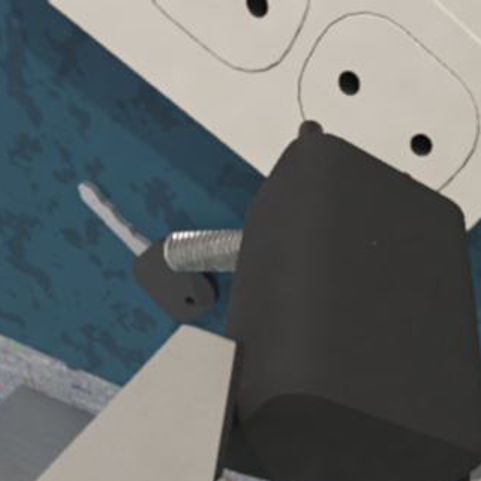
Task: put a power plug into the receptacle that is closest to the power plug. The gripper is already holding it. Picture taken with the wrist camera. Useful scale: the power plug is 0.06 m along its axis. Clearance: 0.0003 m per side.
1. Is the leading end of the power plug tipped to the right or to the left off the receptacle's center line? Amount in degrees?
18° left
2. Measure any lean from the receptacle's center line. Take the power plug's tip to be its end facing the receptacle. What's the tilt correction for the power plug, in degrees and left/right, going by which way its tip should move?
18° right
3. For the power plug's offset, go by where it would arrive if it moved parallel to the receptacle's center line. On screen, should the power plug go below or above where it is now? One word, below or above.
below
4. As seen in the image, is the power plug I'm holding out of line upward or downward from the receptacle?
upward
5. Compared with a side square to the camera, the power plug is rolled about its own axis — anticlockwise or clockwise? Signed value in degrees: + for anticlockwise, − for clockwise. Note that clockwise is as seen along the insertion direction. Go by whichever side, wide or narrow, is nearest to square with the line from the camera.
-31
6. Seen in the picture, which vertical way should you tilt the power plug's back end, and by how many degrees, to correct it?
Up, 12°
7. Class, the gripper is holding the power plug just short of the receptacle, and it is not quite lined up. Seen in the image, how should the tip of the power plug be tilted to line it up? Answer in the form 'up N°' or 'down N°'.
down 12°
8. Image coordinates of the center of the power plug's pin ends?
(357, 155)
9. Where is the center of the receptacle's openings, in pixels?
(385, 114)
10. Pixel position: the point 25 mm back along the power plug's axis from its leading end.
(354, 254)
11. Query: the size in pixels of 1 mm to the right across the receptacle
4.7
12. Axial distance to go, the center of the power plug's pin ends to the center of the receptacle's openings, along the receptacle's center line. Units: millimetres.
22.0 mm
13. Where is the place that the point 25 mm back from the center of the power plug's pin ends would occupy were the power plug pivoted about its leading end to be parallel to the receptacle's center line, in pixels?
(300, 222)
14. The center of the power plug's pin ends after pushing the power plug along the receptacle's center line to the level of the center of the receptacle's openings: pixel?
(395, 111)
